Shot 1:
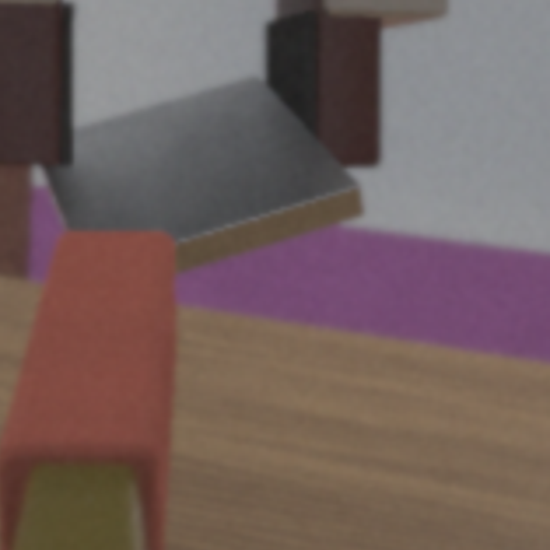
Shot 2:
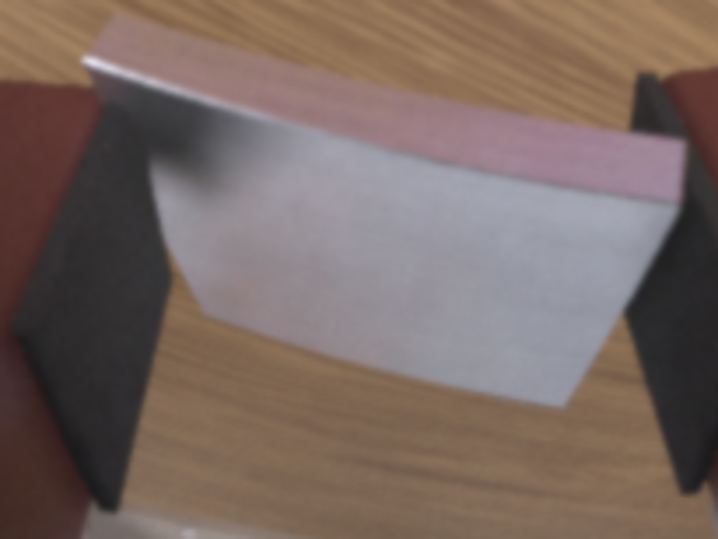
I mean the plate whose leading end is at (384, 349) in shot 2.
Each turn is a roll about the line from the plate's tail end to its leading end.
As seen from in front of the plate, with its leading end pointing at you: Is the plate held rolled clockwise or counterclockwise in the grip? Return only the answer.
Counterclockwise
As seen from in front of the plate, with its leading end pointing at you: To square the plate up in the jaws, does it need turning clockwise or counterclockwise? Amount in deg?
Clockwise, 18.0°
